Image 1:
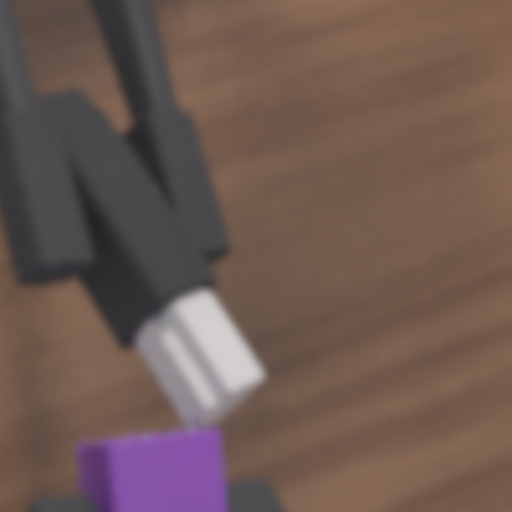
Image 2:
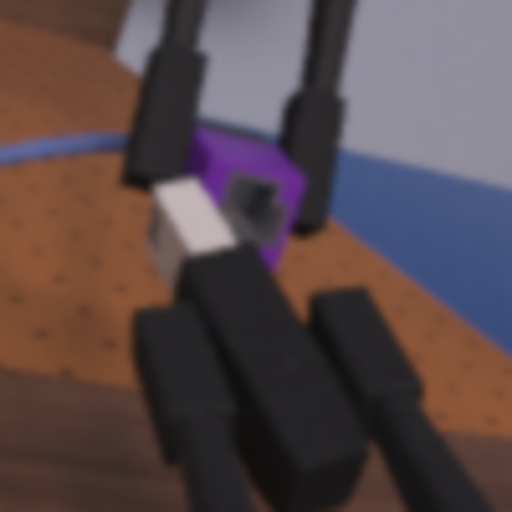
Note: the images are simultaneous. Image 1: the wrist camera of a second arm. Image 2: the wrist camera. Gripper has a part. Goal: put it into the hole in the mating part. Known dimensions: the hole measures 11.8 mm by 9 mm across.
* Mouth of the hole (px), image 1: [145, 436]
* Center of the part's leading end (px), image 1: [227, 404]
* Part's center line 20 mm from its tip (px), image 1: [153, 288]
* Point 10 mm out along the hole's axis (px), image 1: [137, 363]
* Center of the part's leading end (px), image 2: [169, 211]
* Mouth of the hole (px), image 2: [244, 217]
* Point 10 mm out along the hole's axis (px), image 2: [260, 241]
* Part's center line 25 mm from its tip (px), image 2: [238, 333]
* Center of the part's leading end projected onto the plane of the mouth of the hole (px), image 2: [165, 204]
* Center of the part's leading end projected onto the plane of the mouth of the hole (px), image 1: [229, 426]
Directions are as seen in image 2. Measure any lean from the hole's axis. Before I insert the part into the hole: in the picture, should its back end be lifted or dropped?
Lifted
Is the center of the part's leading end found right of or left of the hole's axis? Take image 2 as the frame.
Left
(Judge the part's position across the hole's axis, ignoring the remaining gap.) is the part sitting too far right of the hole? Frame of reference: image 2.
no
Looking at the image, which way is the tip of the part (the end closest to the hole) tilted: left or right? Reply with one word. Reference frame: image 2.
left
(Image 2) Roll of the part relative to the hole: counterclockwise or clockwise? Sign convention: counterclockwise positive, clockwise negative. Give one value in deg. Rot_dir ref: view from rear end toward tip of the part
17.0
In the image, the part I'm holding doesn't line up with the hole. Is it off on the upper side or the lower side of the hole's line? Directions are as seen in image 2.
upper
